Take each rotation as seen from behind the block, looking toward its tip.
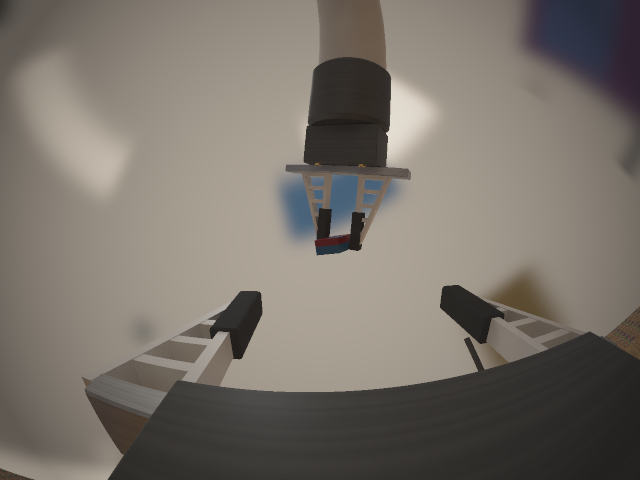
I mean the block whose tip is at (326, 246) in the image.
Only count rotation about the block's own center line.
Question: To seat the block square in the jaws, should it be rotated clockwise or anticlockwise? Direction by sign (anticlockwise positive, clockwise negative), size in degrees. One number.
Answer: +15
